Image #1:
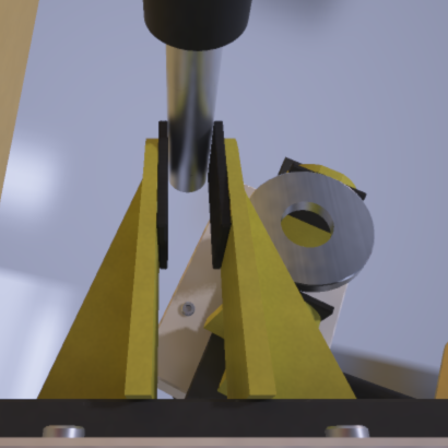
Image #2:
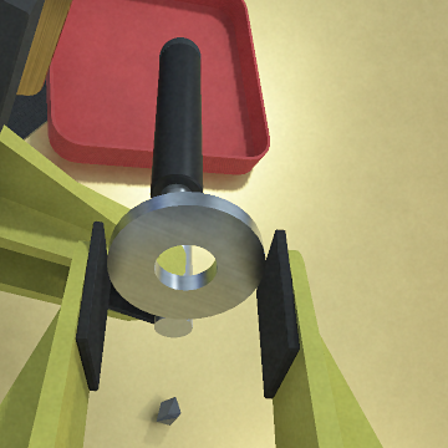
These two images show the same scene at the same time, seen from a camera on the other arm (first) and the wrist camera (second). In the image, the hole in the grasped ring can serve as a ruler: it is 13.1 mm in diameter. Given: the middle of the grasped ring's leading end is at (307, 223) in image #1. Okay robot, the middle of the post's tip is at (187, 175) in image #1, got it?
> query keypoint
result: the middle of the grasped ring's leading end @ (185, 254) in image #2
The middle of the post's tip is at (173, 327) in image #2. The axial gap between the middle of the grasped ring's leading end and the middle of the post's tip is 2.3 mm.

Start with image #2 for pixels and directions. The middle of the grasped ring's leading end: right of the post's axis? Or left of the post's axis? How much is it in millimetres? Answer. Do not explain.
right, 2.6 mm
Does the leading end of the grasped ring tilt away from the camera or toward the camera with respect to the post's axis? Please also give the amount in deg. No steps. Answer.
away, 7 deg
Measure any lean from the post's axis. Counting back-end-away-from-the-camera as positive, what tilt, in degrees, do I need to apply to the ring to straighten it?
7 degrees
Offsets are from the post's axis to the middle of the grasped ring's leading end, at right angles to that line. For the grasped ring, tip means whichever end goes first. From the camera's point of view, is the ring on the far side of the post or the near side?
The near side
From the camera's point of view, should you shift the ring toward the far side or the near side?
The far side
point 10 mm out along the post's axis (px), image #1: (186, 193)
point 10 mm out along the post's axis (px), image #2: (172, 360)
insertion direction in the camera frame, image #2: [0.03, -0.80, 0.60]
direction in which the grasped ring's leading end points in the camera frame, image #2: [0.02, -0.72, 0.69]
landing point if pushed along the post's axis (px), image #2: (185, 246)
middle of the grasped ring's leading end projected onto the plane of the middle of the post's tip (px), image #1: (309, 219)
